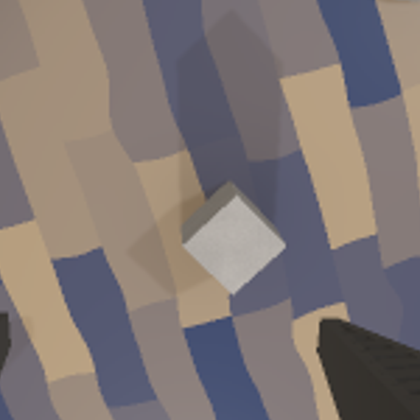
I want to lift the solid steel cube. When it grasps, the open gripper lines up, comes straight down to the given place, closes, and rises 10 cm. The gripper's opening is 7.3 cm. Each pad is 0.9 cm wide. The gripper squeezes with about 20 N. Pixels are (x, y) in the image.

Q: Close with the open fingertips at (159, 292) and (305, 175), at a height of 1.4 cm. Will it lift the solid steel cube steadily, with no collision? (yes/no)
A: yes
